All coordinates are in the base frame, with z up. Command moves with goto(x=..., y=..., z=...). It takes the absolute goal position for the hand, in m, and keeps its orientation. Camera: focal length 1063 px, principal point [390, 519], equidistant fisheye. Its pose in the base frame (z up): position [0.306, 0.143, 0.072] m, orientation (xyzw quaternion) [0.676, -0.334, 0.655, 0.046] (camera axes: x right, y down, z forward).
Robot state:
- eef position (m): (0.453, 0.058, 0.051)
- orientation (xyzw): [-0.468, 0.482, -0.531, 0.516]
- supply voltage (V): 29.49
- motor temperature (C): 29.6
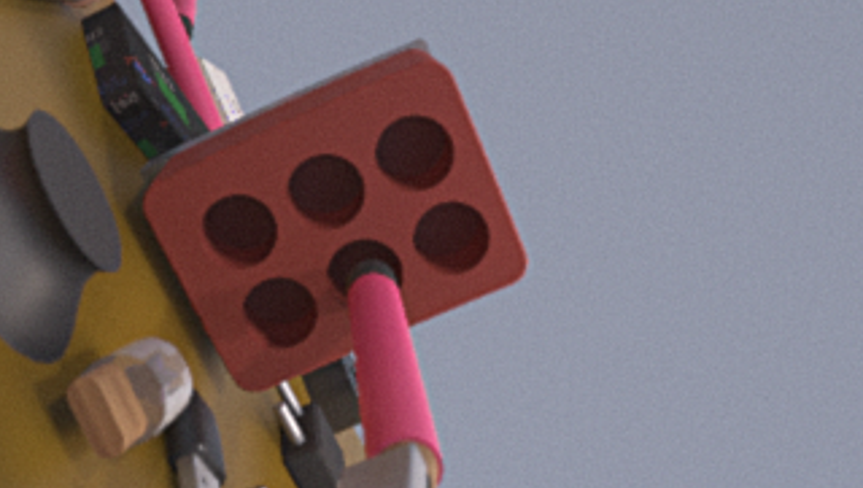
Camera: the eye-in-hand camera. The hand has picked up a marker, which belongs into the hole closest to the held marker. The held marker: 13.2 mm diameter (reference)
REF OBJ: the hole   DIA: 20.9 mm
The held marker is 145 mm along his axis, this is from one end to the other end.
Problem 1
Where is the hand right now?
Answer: (0.453, 0.058, 0.051)
